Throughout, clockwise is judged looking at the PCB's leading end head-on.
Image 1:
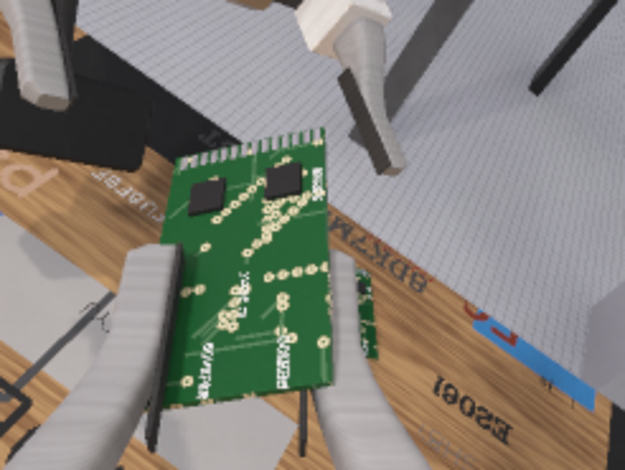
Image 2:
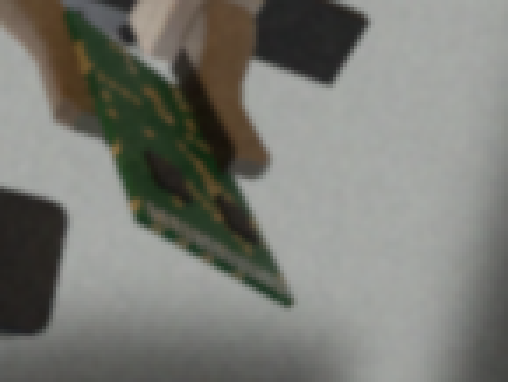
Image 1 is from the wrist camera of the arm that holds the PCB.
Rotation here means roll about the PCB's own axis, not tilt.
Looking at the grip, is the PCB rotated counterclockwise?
no
